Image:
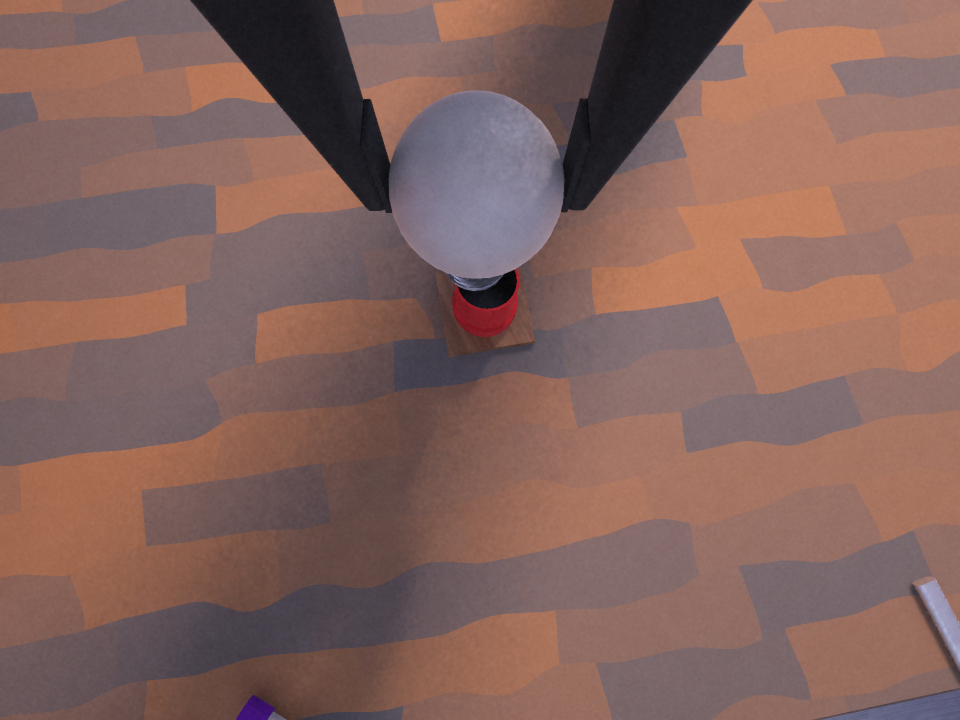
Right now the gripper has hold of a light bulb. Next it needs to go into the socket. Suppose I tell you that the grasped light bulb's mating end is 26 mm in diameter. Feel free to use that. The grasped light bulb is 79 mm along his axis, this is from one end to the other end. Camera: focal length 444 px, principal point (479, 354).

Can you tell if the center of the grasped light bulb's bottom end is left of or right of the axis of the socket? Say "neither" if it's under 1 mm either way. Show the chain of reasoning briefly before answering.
Bottom at (474, 260), socket at (487, 280)
Gap along the axis ≈ 23.3 mm
Pushed straight in, it lands at (474, 283)
Its miss has a component of 12.8 px left
Scale that way ≈ 2.23 px/mm
Offset = 12.8 / 2.23 = 5.7 mm
=> left

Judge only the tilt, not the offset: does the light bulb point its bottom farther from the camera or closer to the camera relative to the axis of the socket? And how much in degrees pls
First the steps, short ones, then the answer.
If it were straight, the light bulb would be seen about 25° from end-on
It's seen about 20° from end-on
Its tail end leans 25 - 20 = 5° closer to the camera, so its bottom points farther from the camera
=> 5° farther

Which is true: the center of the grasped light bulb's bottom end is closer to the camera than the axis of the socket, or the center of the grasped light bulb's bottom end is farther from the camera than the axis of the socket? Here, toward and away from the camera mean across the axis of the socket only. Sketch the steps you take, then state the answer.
Bottom at (474, 260), socket at (487, 280)
Gap along the axis ≈ 23.3 mm
Pushed straight in, it lands at (474, 283)
Its miss has a component of 3.5 px closer to the camera
Scale that way ≈ 2.09 px/mm
Offset = 3.5 / 2.09 = 1.7 mm
=> closer

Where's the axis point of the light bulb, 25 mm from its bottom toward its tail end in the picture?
(475, 235)

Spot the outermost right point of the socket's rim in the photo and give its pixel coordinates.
(516, 281)

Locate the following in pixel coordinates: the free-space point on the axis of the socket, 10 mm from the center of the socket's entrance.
(487, 271)

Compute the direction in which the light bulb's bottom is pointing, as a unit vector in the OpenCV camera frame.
[-0.02, 0.14, 0.99]

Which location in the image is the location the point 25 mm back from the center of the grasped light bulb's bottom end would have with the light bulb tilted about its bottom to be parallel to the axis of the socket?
(474, 229)
